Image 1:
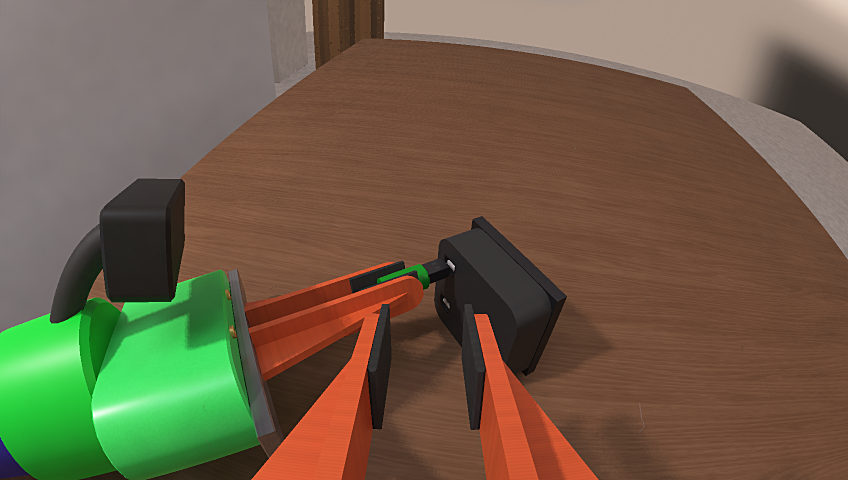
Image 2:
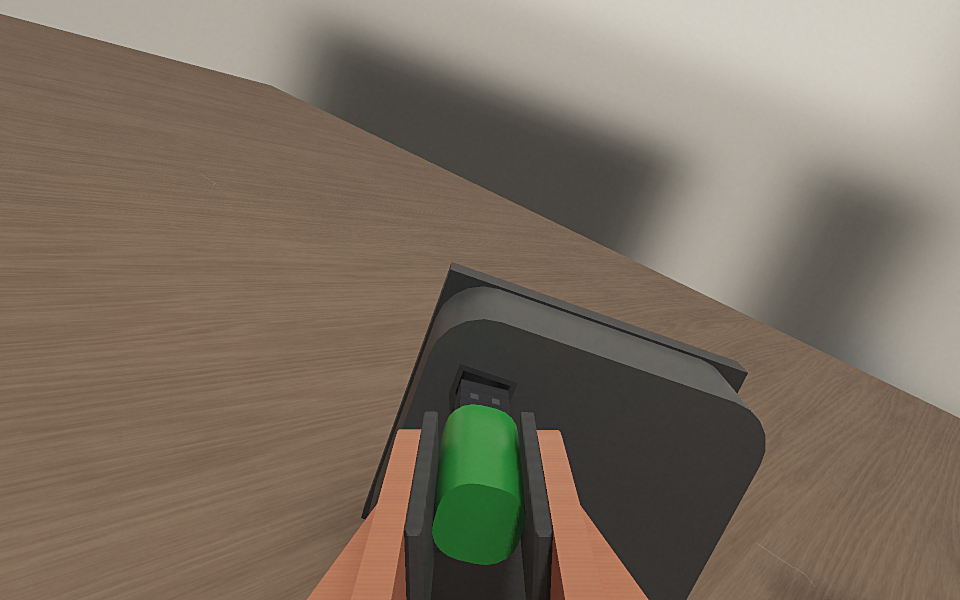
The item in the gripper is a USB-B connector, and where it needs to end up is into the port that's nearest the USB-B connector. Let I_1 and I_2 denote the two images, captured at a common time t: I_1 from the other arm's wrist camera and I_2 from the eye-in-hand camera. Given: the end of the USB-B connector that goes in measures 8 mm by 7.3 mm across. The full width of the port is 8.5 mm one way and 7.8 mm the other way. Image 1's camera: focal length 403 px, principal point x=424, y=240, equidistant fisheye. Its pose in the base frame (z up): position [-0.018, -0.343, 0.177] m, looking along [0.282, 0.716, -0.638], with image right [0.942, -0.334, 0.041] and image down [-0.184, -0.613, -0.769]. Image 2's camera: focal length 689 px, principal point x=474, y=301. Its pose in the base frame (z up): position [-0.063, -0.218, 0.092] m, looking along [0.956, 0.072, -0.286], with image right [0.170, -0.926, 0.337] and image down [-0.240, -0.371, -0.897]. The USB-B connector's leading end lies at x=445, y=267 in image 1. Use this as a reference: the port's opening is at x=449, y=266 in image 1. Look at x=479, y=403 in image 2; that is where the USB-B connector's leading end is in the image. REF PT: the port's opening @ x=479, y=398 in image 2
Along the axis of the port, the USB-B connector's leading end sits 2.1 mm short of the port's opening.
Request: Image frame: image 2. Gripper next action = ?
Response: Roll the USB-B connector 5 deg clockwise, as seen from its tail end. Then push it straight in.

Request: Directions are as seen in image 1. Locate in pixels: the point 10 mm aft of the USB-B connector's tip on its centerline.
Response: x=427, y=274

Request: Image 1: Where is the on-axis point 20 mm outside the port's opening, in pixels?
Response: x=412, y=280

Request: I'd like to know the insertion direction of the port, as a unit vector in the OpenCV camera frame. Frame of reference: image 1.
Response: [0.87, -0.29, 0.40]

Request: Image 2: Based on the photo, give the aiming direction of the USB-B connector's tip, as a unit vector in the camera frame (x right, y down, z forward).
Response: [0.01, -0.30, 0.95]

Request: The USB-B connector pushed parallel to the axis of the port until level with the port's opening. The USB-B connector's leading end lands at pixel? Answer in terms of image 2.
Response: x=479, y=397

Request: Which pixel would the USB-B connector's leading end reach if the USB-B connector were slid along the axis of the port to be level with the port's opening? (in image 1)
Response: x=449, y=266

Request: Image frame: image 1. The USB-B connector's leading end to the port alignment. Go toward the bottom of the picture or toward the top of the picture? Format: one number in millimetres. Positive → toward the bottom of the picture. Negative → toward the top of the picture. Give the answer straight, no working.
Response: 0

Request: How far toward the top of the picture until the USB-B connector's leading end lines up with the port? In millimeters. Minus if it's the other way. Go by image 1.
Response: 0
